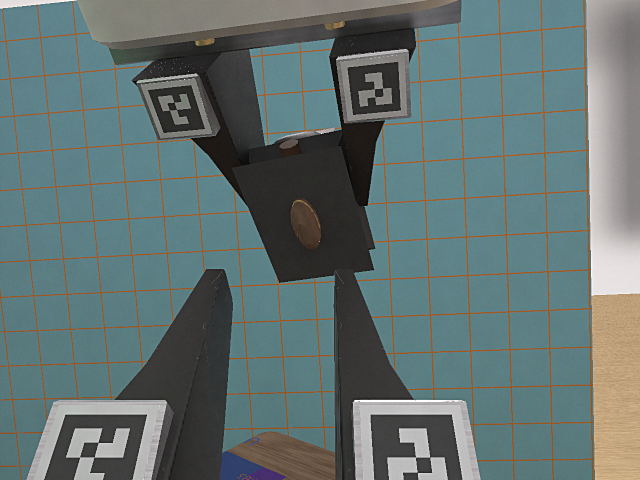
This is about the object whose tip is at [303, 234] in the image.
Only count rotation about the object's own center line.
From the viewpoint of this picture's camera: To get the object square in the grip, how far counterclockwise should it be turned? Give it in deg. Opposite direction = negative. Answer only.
-7

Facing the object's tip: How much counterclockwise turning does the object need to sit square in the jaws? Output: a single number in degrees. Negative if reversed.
-7

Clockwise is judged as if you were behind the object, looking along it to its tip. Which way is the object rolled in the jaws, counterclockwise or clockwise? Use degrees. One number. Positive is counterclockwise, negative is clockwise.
-7
